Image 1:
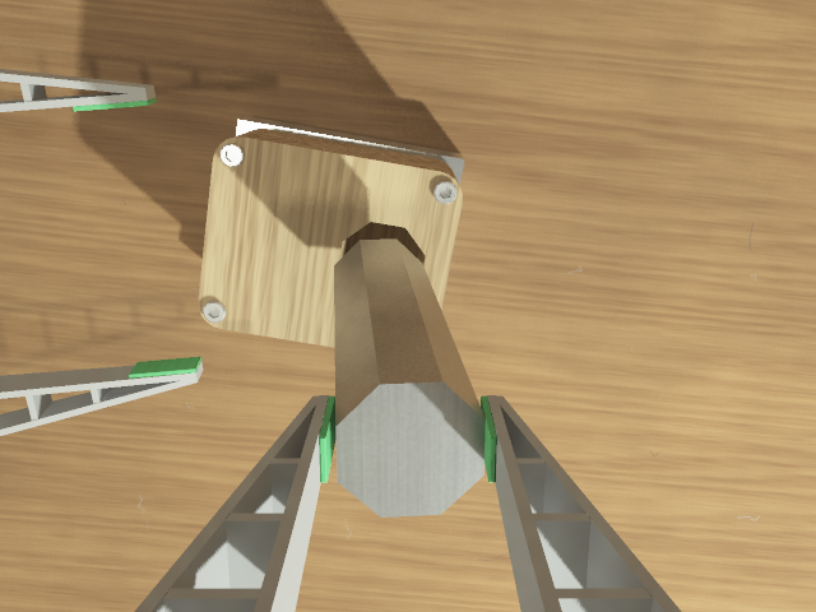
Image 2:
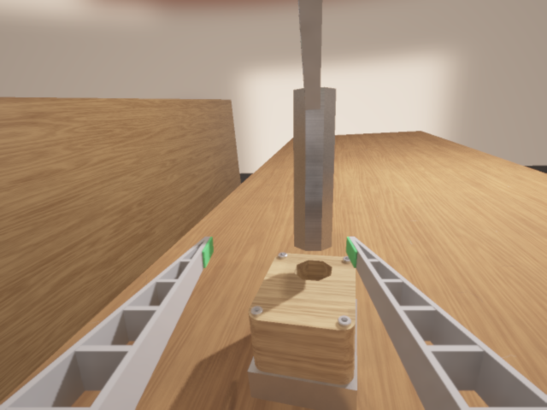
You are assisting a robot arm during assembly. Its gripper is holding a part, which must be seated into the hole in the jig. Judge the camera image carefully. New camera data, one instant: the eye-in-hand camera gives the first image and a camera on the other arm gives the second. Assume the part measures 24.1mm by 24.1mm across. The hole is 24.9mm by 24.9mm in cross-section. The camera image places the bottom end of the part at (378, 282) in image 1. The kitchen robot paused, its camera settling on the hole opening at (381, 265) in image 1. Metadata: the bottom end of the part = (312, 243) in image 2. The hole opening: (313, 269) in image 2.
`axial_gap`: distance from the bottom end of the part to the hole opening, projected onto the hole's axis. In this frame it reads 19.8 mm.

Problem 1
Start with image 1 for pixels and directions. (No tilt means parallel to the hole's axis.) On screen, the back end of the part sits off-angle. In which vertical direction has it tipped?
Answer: Down
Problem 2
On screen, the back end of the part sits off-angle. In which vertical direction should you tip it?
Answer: Up
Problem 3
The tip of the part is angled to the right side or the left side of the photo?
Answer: It is angled to the left side.
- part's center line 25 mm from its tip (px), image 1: (384, 312)
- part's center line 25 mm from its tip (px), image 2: (312, 206)
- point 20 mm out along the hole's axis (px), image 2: (312, 243)
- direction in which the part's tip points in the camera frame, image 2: [0.02, 0.97, 0.24]
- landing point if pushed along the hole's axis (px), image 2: (313, 269)
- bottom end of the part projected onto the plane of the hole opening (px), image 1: (381, 265)
